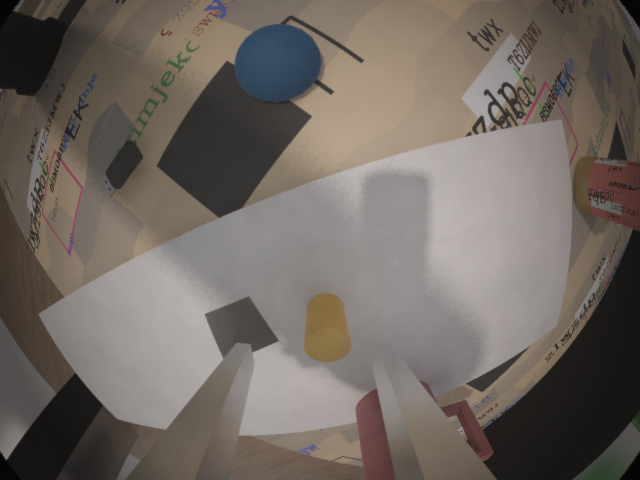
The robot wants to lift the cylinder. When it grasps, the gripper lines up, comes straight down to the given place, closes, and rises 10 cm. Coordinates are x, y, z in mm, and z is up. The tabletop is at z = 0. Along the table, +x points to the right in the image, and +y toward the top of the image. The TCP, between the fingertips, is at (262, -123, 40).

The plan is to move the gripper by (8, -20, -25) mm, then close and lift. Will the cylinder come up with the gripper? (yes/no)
no
